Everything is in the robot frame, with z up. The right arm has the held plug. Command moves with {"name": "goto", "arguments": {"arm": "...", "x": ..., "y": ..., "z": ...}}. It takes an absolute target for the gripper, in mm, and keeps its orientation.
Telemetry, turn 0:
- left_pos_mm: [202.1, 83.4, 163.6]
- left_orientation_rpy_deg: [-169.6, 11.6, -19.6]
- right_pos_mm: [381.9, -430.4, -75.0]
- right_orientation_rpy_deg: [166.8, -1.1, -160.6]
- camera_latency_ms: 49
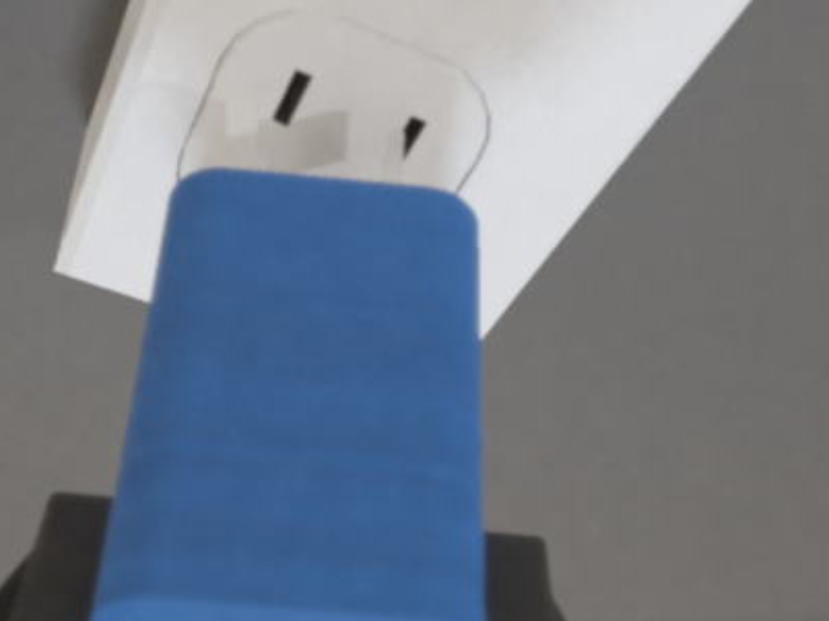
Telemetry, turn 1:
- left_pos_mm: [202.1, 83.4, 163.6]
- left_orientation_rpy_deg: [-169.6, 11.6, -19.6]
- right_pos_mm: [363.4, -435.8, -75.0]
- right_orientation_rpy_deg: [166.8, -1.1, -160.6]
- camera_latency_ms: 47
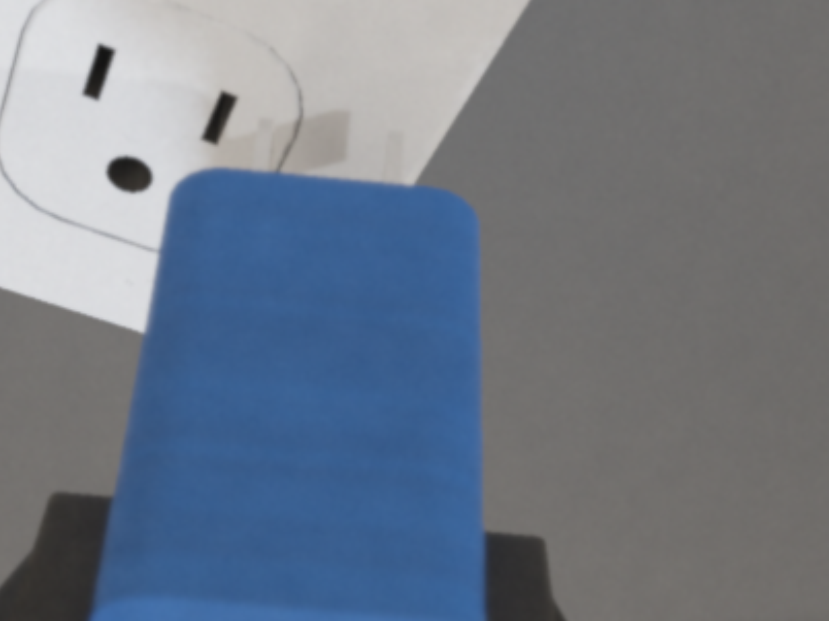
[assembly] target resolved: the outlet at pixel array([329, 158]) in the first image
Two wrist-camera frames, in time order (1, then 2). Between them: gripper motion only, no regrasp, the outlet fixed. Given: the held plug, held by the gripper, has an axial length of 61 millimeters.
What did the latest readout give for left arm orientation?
[-169.6, 11.6, -19.6]

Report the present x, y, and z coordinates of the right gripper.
[363.4, -435.8, -75.0]

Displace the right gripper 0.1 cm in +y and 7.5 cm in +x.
{"name": "goto", "arguments": {"arm": "right", "x": 438.4, "y": -434.8, "z": -75.0}}
